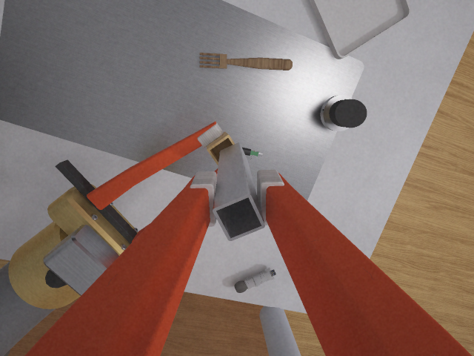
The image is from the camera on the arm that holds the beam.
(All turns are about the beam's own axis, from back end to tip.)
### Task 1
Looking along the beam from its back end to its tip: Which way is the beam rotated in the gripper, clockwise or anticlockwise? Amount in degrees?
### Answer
Anticlockwise, 23 degrees
